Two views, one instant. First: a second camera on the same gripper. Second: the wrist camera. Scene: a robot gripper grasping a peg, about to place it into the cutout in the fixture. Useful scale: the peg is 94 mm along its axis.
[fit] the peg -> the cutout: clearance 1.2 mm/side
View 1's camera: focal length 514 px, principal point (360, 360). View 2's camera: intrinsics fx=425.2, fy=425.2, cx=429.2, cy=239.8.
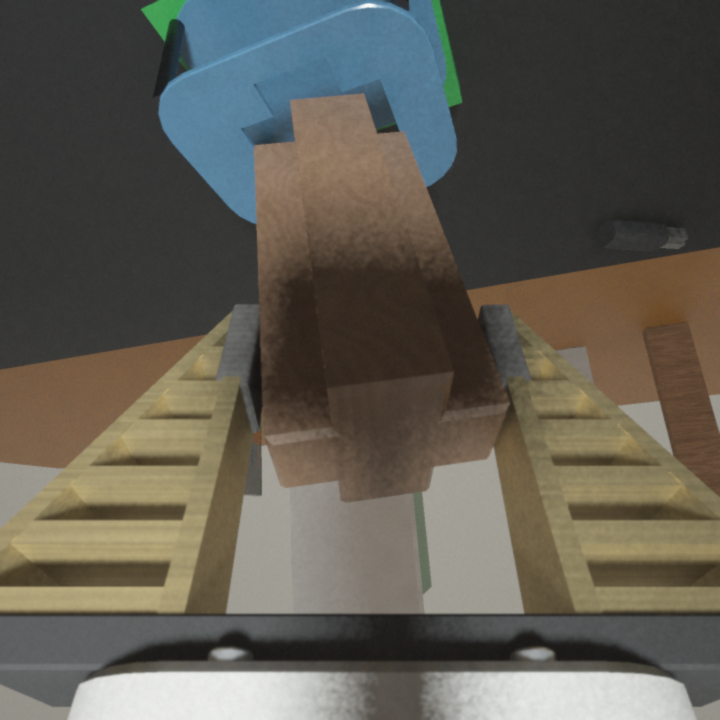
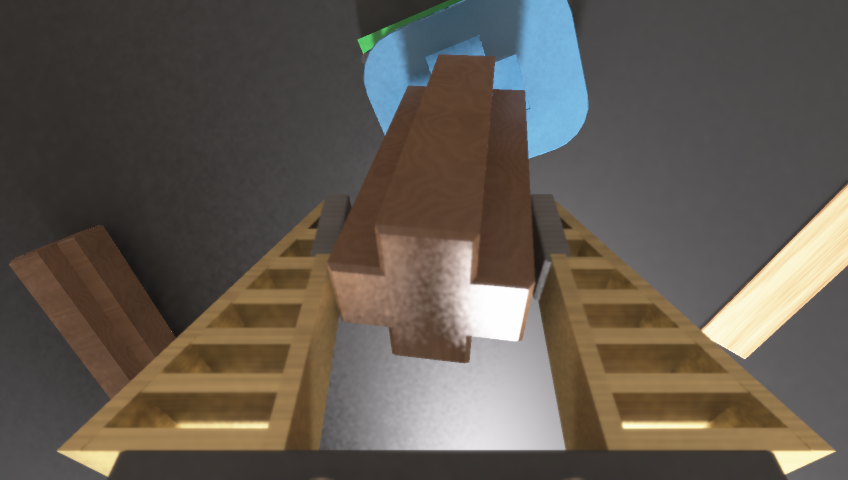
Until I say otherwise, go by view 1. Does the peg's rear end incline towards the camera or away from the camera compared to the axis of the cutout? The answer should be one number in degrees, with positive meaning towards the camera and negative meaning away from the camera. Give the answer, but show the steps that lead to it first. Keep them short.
Tip at (331, 167)
50 mm back along its center line: (355, 285)
If it were straight, that would be at (331, 316)
The difference has a component of 25.2 px towards the camera
At about 2.18 px/mm, that's 25.2 / 2.18 = 11.6 mm
Its rear end leans asin(11.6 / 50) = 13° that way, so its tip points away from the camera
=> 13
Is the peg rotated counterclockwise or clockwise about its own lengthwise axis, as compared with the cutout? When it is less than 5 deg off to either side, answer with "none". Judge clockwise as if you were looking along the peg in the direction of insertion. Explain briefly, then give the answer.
Across its tip, its midline runs from (263, 174) to (398, 161)
Matched to the cutout, that would run from (272, 194) to (394, 139)
So it's rolled about 21° clockwise
=> clockwise
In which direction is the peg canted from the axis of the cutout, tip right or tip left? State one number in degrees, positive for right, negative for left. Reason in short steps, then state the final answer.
Tip at (331, 167)
50 mm back along its center line: (355, 285)
If it were straight, that would be at (331, 316)
The difference has a component of 22.6 px right
At about 4.13 px/mm, that's 22.6 / 4.13 = 5.5 mm
Its rear end leans asin(5.5 / 50) = 6° that way, so its tip points left
=> -6
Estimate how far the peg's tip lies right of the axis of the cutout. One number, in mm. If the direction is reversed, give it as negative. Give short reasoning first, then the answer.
Tip at (331, 167), cutout at (322, 133)
Gap along the axis ≈ 14.5 mm
Pushed straight in, it lands at (331, 132)
Its miss has a component of 9.0 px right
Scale that way ≈ 3.29 px/mm
Offset = 9.0 / 3.29 = 2.7 mm
=> 2.7
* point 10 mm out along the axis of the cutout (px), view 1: (322, 158)
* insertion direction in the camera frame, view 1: [-0.02, -0.91, 0.42]
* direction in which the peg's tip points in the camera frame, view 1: [-0.14, -0.78, 0.61]
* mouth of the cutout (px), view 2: (469, 102)
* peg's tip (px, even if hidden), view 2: (464, 111)
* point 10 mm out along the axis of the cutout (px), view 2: (471, 107)
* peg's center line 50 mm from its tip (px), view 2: (450, 188)
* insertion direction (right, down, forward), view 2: [0.02, -0.49, 0.87]
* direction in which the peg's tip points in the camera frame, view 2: [0.14, -0.66, 0.73]
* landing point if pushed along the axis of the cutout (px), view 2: (463, 104)
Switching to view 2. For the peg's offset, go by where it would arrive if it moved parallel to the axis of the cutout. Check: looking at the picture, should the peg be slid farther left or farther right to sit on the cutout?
Farther right
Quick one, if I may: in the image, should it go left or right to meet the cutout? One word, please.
right
